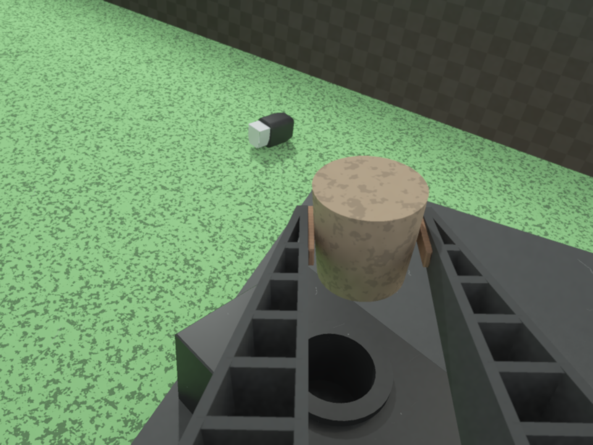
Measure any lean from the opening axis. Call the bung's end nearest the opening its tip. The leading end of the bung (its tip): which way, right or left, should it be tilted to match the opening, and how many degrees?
Left, 6.1°
